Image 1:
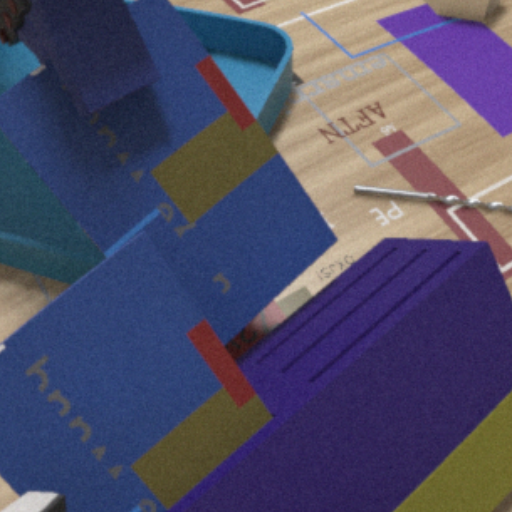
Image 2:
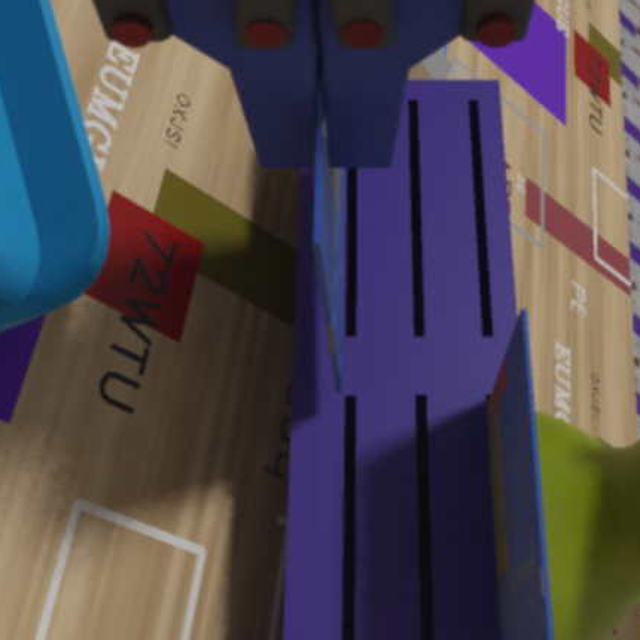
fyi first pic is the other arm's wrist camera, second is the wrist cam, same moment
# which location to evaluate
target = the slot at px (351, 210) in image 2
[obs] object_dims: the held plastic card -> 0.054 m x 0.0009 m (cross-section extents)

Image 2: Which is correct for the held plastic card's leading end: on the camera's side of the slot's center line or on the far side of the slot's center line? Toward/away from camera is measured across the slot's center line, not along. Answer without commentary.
camera's side

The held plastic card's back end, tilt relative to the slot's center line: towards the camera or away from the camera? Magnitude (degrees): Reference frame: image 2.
towards, 4.0 deg

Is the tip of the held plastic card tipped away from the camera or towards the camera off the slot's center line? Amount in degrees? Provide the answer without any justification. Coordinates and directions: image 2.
away, 4.0 deg

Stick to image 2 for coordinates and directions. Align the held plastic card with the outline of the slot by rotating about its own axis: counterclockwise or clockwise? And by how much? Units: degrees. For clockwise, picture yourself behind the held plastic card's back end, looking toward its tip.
counterclockwise, 0.2 deg
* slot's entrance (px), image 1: (330, 302)
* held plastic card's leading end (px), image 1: (271, 301)
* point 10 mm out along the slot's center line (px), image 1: (313, 273)
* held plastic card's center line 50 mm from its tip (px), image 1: (159, 153)
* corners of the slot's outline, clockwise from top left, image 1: (255, 362), (393, 247), (398, 248), (259, 364)
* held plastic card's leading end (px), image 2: (341, 253)
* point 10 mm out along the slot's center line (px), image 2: (351, 190)
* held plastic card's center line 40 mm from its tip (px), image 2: (334, 177)
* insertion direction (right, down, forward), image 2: [0.00, 0.53, 0.85]
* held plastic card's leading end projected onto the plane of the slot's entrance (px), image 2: (342, 273)
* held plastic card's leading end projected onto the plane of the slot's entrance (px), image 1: (290, 331)
